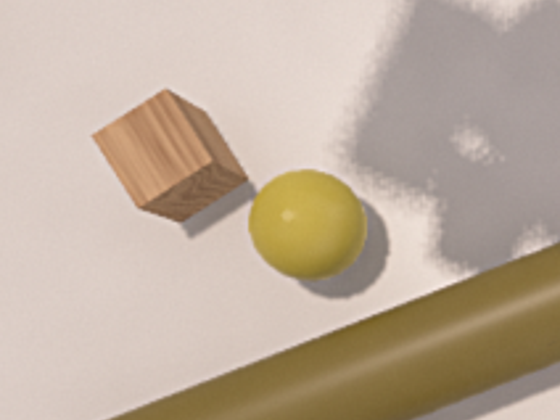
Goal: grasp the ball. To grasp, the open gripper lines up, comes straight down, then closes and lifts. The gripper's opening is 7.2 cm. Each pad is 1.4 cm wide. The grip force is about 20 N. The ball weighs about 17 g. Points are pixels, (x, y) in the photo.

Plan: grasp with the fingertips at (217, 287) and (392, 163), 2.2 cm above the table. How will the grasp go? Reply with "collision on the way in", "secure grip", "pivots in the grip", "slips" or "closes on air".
secure grip
